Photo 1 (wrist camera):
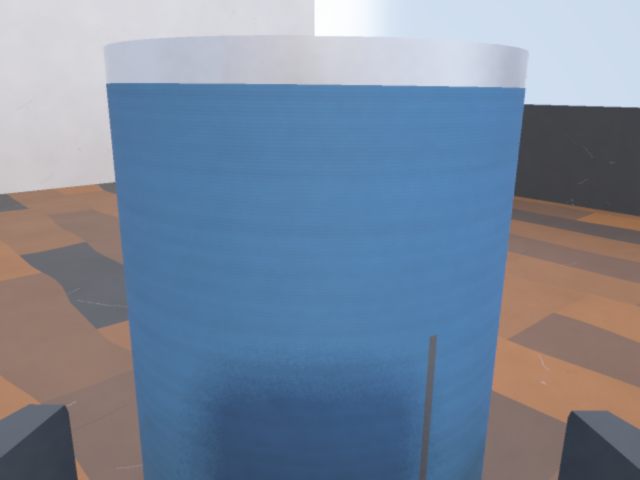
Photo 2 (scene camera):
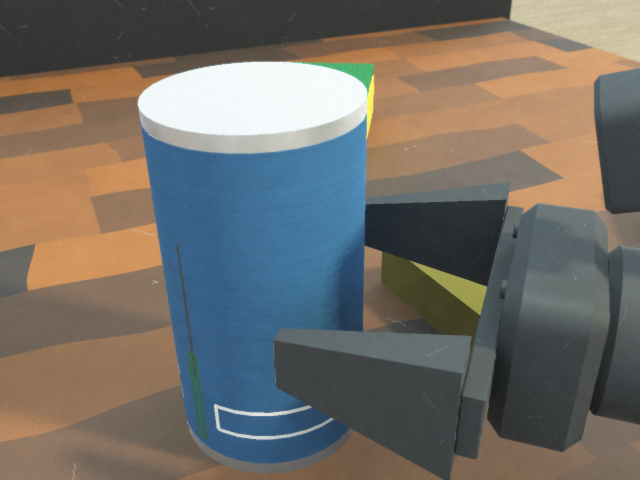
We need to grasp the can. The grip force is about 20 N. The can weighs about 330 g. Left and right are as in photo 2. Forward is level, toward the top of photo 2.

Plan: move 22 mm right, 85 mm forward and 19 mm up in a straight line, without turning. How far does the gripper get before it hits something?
About 13 mm
